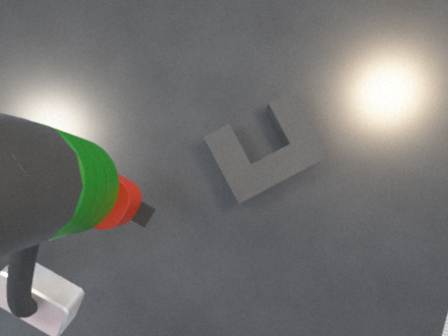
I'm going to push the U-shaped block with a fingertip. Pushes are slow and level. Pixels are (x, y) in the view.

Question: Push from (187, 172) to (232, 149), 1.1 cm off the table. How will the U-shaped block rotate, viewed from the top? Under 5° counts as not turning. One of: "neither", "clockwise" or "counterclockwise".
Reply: clockwise
